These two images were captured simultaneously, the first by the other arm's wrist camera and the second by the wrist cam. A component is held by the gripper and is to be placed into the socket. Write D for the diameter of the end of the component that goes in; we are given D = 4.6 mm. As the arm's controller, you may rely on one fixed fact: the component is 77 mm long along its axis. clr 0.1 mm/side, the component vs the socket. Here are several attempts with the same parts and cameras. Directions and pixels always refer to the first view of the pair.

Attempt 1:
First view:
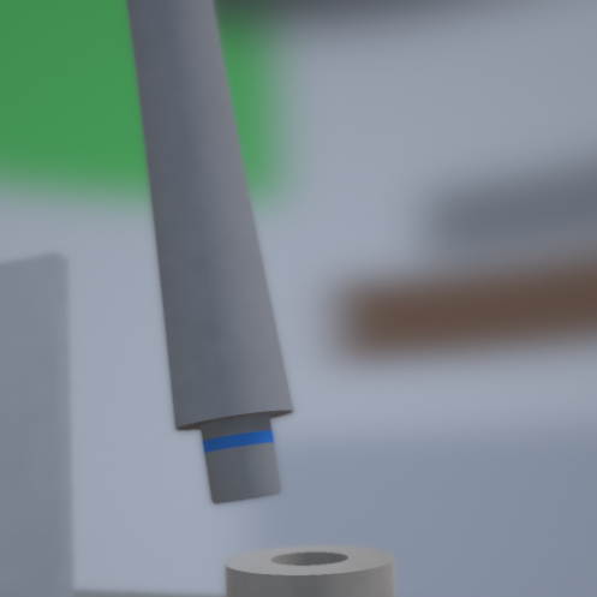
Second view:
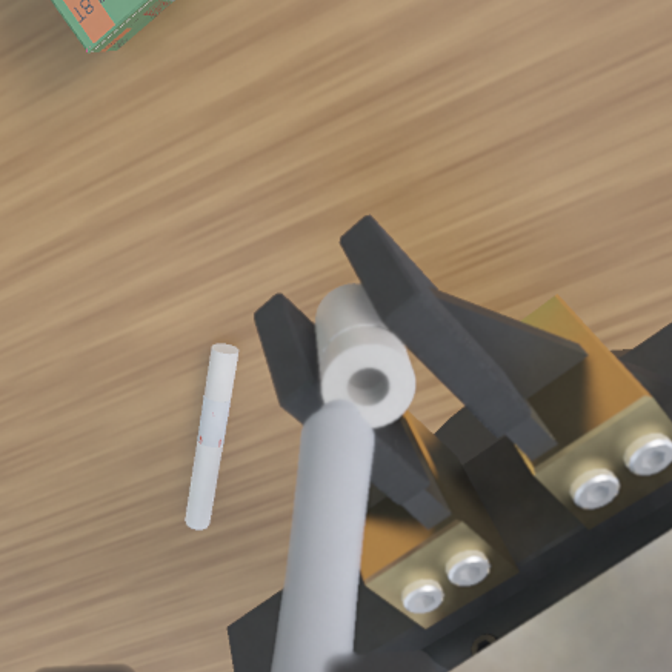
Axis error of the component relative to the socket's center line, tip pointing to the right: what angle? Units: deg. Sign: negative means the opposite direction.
7

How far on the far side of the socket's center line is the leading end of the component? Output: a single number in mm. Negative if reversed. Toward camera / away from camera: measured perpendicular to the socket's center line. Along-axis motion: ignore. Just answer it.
1.0

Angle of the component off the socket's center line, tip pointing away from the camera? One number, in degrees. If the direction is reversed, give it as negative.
-2

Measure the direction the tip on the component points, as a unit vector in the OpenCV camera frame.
[0.16, 0.99, -0.06]

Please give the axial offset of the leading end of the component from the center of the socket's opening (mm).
3.7 mm

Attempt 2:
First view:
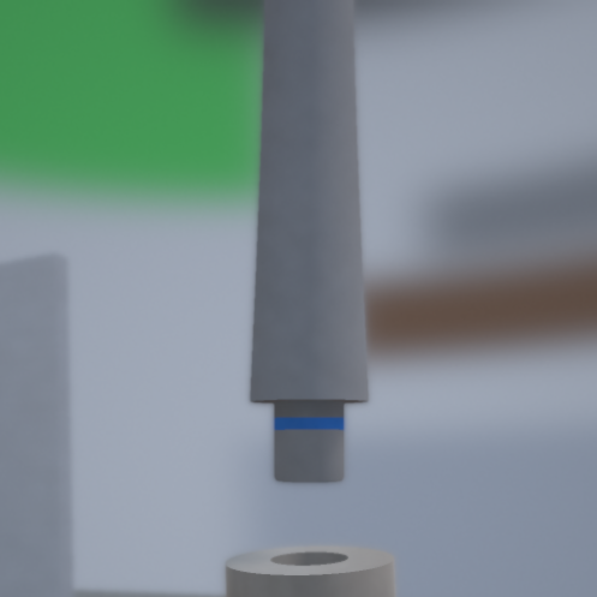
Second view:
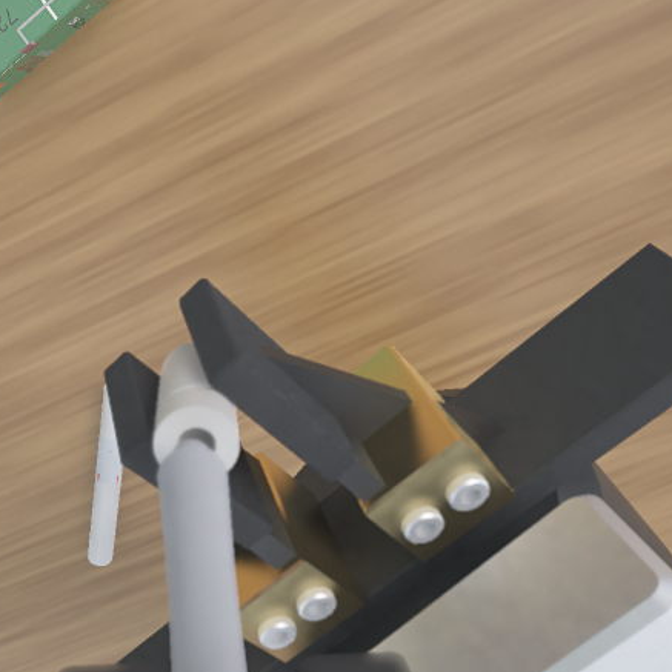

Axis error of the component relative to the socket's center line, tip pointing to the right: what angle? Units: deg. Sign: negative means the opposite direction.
-2

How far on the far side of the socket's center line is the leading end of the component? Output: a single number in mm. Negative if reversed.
1.1

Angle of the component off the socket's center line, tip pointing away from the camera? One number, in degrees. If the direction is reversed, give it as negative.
2

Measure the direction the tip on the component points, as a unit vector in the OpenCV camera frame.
[0.00, 1.00, 0.00]

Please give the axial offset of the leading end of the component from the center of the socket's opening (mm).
4.7 mm

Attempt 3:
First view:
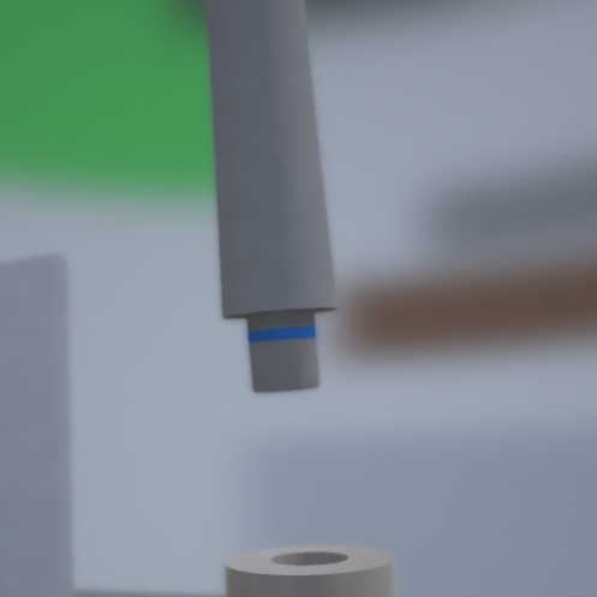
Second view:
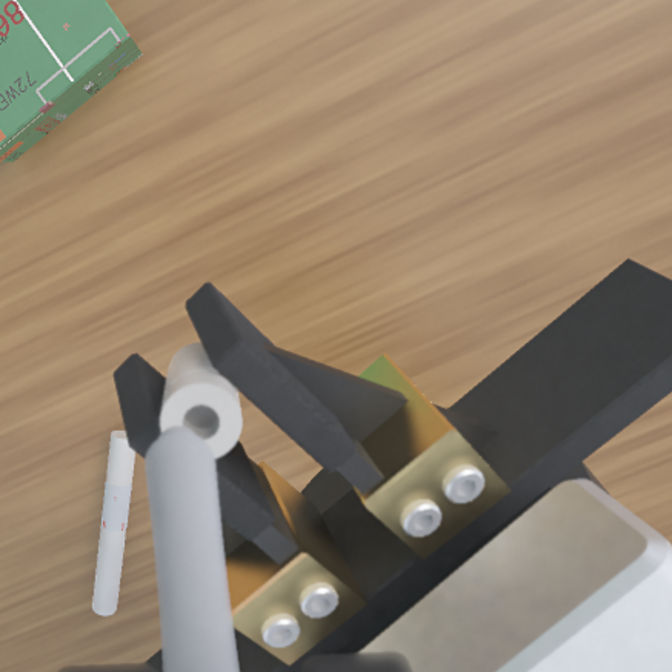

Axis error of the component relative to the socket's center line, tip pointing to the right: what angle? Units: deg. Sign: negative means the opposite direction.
3

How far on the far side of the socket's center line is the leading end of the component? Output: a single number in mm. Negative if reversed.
2.8

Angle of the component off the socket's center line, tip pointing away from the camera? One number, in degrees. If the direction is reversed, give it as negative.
9

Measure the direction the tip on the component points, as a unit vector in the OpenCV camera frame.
[0.08, 0.99, 0.12]

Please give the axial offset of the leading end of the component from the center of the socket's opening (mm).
10.7 mm

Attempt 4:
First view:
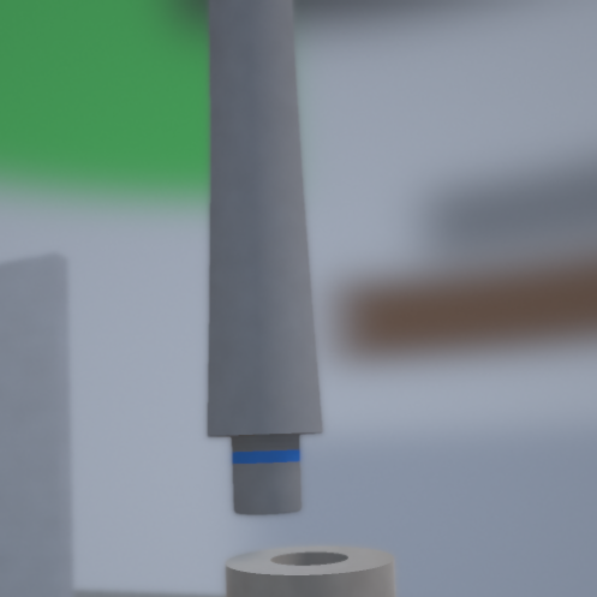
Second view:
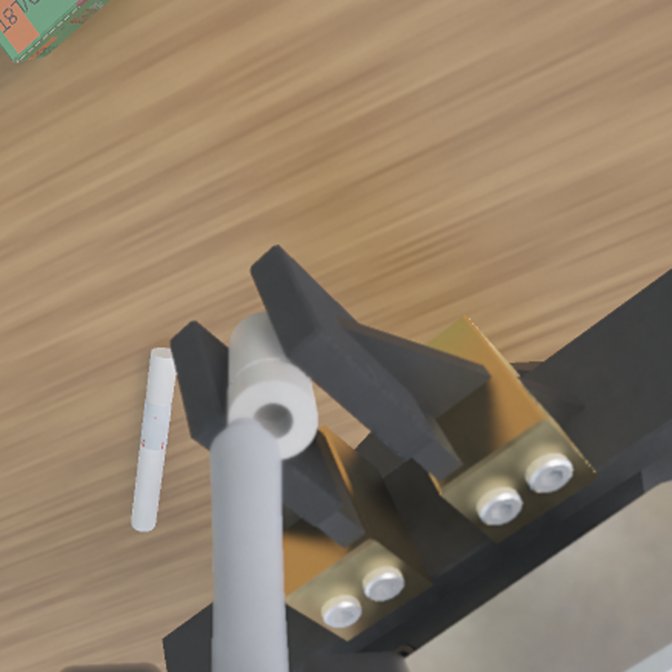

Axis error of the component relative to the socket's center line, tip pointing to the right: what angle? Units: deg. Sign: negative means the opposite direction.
0

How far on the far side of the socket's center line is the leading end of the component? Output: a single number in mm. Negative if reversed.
2.2

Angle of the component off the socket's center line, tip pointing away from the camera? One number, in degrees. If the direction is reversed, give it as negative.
0

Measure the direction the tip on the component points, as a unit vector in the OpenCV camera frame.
[0.03, 1.00, -0.03]

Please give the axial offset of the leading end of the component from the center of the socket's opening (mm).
2.7 mm

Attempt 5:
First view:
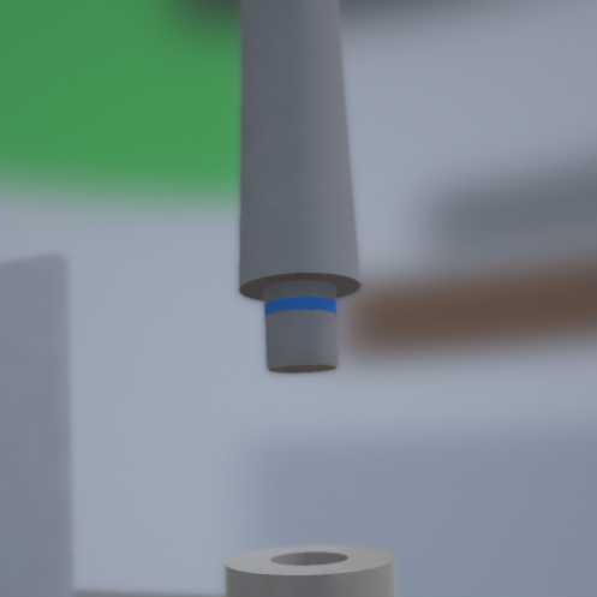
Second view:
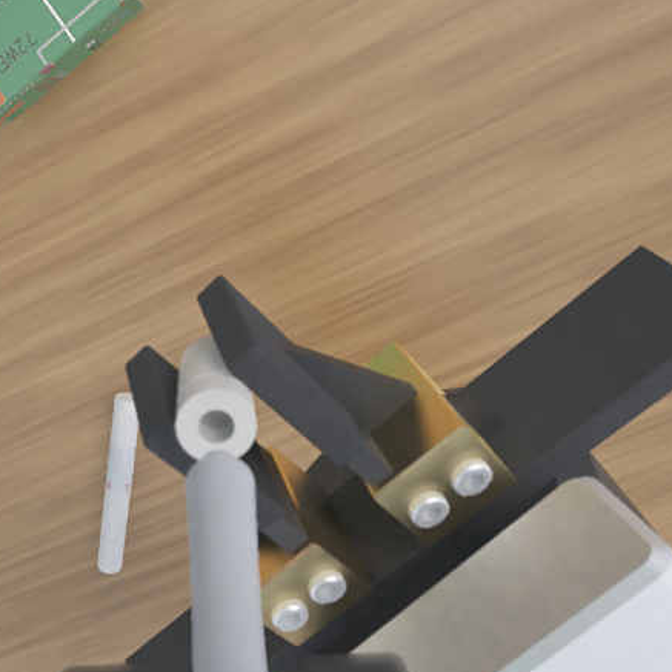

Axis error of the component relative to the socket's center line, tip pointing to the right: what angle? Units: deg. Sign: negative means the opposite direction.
0

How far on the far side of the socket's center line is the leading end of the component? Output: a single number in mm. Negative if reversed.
0.0

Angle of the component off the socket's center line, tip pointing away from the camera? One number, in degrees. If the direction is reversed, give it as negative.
0

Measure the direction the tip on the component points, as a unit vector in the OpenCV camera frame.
[0.03, 1.00, -0.03]

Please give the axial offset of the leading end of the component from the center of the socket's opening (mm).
11.7 mm
